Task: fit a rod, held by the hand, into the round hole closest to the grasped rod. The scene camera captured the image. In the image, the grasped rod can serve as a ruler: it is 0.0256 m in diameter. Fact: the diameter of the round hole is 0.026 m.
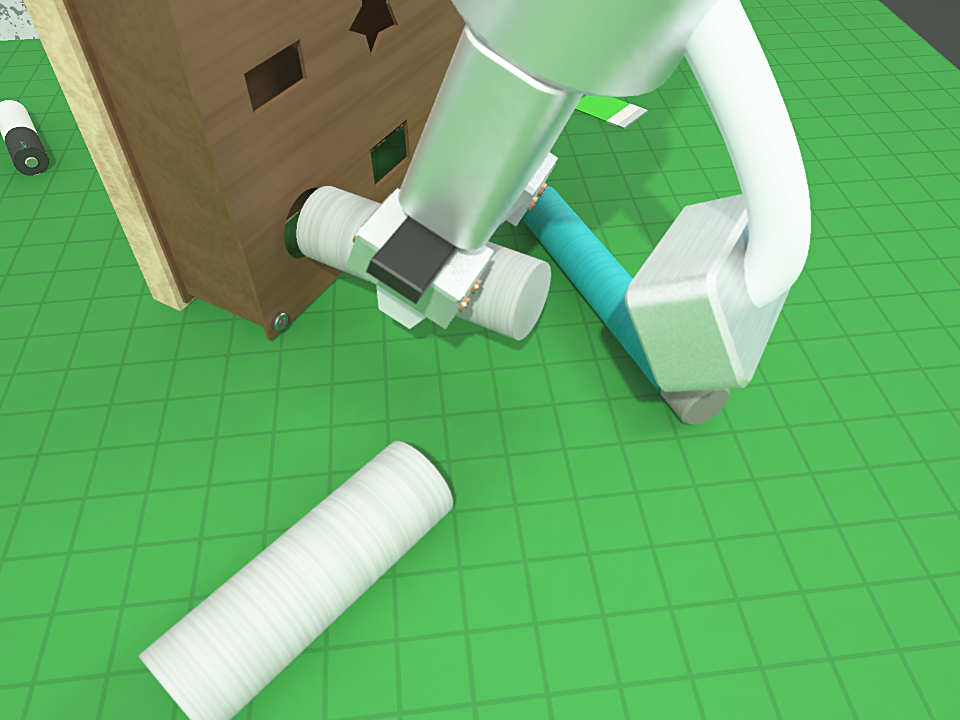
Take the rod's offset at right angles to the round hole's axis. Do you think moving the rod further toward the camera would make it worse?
Yes
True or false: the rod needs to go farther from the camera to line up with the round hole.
True
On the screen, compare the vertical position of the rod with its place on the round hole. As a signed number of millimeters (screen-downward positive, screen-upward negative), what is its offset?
-2.0 mm
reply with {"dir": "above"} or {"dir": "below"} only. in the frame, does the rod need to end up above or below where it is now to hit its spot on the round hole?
{"dir": "below"}
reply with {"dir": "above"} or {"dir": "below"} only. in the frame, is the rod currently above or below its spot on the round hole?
{"dir": "above"}
